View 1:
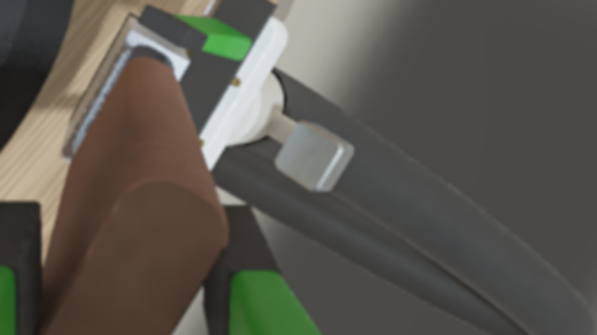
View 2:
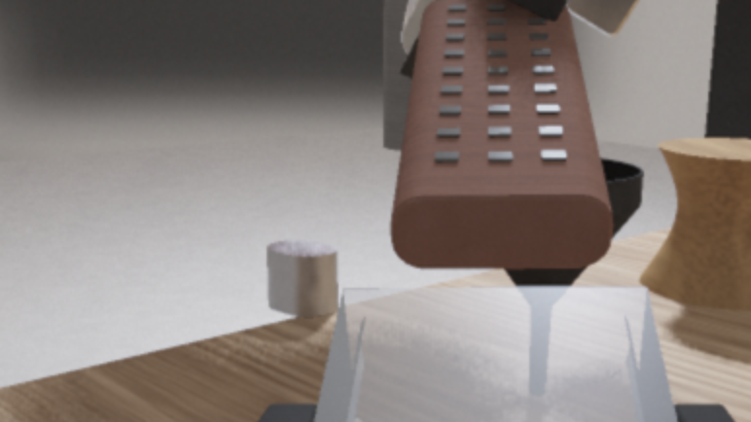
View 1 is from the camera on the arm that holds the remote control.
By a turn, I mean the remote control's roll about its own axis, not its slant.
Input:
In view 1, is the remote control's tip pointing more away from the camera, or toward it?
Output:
Away
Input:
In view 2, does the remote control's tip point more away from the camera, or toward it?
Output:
Toward
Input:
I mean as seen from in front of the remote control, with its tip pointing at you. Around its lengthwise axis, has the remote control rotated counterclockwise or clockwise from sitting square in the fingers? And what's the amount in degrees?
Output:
29 degrees counterclockwise
